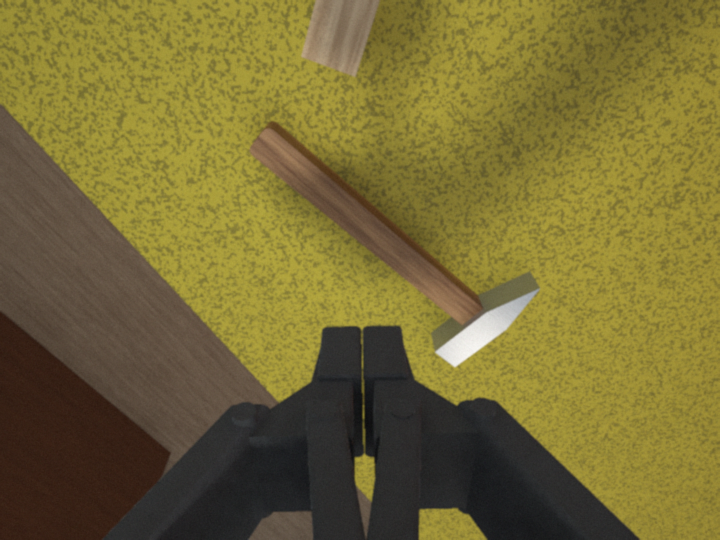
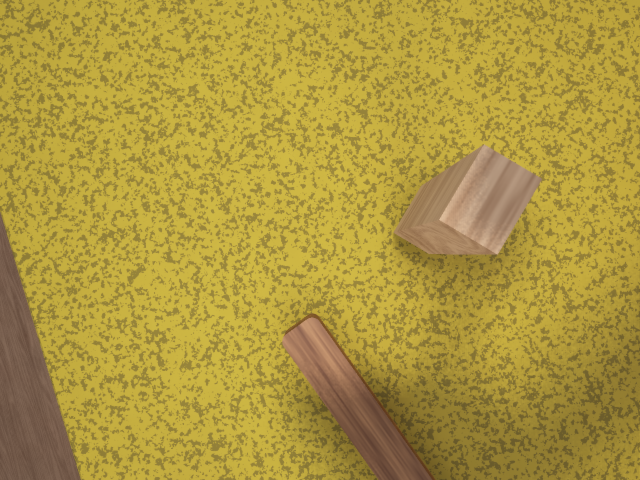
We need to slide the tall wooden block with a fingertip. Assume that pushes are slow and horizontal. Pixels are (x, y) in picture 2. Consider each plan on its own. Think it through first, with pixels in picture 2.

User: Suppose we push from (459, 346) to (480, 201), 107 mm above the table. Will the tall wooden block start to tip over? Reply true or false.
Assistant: Center of mass: (450, 212)
The push is 107 mm up, and the edge of the base is 18 mm past the center of mass.
Tipping takes table friction over about 0.2, and most tables have more.
Answer: true

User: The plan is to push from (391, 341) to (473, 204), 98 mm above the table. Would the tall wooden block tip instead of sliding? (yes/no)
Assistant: Center of mass: (450, 212)
The push is 98 mm up, and the edge of the base is 16 mm past the center of mass.
Tipping takes table friction over about 0.2, and most tables have more.
Answer: yes
